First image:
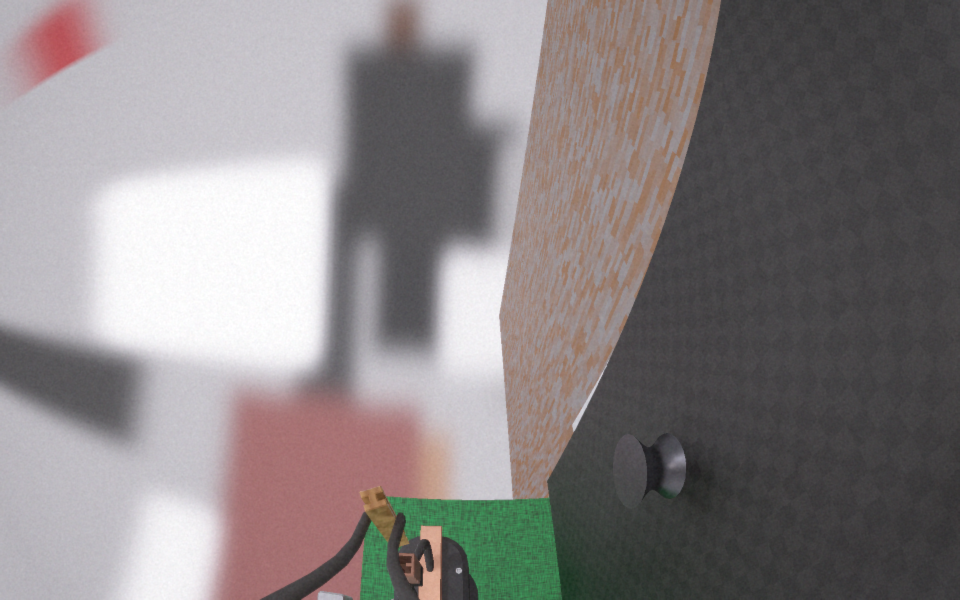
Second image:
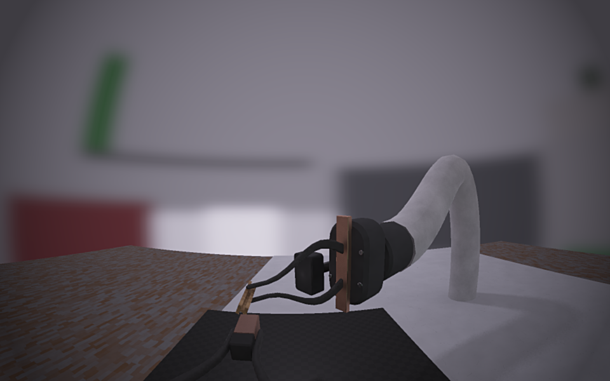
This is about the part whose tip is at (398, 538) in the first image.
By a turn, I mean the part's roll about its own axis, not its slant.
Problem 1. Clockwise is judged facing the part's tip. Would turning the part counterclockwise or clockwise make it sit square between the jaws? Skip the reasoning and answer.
counterclockwise
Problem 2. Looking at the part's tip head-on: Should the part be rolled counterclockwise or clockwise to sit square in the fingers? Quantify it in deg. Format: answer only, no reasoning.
counterclockwise, 22.9 degrees
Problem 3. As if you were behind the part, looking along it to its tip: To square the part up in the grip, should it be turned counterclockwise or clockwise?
clockwise
